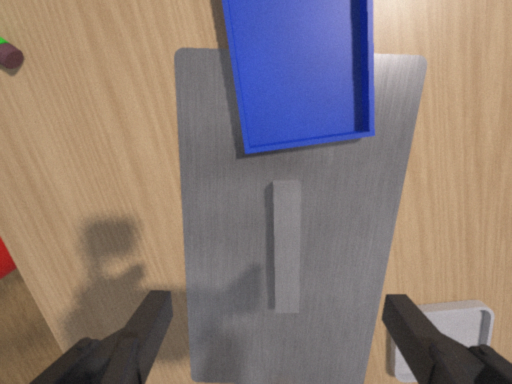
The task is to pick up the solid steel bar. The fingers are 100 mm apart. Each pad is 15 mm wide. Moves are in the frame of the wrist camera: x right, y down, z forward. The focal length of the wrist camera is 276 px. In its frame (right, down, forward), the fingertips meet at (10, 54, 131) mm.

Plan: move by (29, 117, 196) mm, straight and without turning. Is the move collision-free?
No.

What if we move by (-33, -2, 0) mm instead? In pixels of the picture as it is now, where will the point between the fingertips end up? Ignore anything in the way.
(207, 300)

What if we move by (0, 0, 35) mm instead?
(272, 281)

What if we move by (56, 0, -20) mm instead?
(422, 326)

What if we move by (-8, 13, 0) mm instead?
(260, 332)

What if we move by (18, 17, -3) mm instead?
(316, 344)

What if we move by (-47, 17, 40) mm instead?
(196, 307)

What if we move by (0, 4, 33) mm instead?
(273, 290)

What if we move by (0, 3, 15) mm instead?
(275, 299)
